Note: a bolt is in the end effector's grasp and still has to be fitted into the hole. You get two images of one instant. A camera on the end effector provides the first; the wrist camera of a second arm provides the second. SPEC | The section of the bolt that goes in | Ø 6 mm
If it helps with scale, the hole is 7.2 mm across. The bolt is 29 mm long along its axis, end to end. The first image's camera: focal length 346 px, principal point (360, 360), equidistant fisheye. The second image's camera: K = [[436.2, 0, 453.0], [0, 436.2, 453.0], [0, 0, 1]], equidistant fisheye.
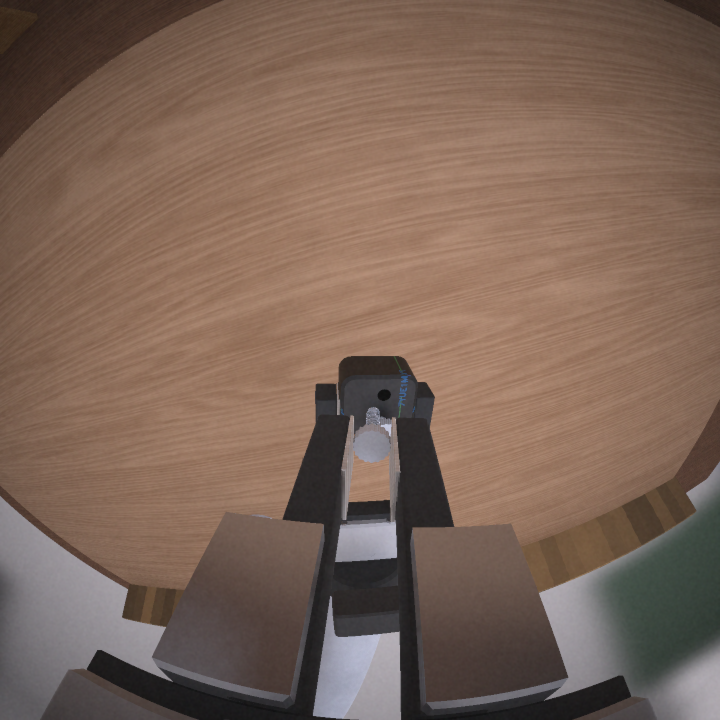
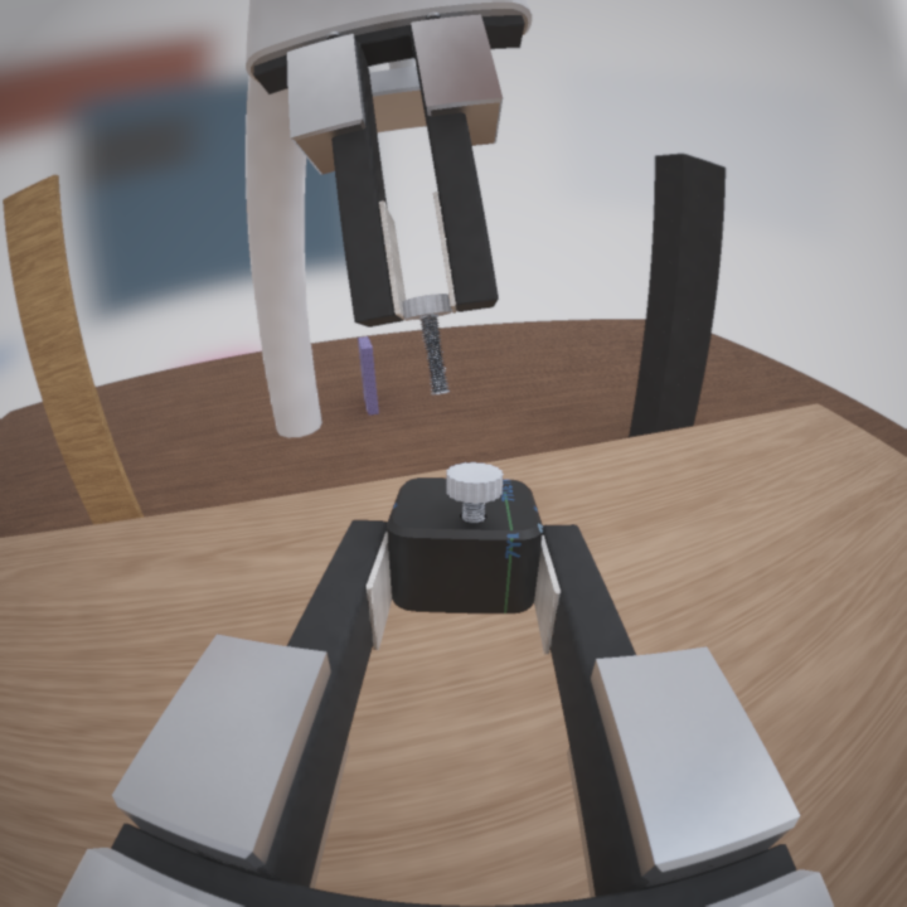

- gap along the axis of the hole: 28 mm
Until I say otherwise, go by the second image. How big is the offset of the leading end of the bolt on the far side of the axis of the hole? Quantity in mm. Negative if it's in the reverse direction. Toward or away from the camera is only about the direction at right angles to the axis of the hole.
8
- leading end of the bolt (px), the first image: (373, 412)
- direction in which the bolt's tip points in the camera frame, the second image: [0.15, 0.97, 0.21]
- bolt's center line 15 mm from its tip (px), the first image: (372, 429)
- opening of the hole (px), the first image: (384, 395)
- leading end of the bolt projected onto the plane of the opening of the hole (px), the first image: (365, 383)
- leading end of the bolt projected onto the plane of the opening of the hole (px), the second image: (440, 480)
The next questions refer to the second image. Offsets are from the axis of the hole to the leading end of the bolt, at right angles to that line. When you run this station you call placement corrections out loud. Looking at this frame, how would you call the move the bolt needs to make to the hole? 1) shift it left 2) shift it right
2
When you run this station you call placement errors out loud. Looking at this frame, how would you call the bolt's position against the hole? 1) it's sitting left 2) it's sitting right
1
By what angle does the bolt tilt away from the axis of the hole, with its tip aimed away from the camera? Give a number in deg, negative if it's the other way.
-6.7
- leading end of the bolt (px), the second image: (440, 393)
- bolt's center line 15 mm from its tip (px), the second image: (432, 343)
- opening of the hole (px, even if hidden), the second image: (473, 490)
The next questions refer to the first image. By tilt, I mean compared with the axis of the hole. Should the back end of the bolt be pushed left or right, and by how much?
Right, 6.9°
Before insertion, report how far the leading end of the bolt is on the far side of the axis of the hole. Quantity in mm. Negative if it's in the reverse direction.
-10
